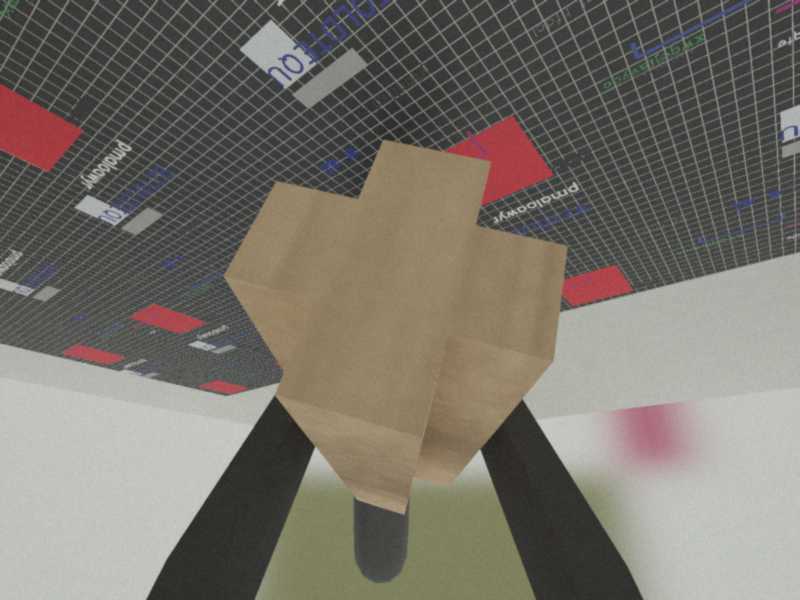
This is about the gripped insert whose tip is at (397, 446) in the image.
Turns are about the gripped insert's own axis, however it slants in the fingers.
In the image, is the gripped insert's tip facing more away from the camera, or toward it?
away
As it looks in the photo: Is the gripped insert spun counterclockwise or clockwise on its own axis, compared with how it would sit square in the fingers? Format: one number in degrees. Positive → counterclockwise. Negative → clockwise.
-15
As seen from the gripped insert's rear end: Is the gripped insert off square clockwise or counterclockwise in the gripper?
clockwise
